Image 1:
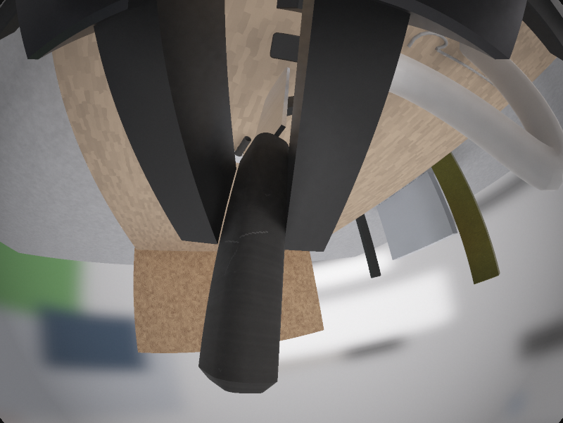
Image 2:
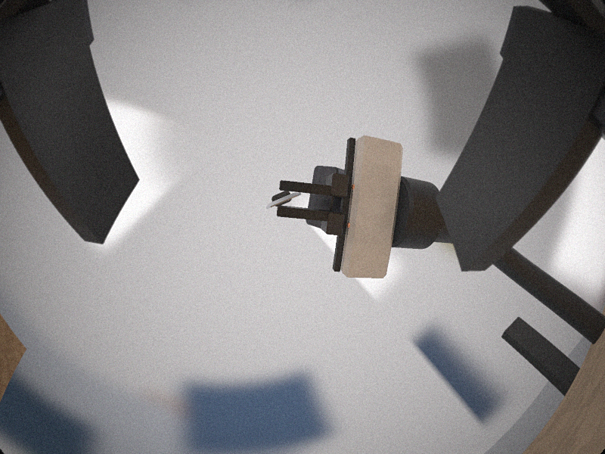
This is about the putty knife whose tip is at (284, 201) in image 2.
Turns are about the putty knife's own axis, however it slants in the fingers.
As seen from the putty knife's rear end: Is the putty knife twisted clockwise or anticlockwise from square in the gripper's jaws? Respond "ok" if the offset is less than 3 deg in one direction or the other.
clockwise
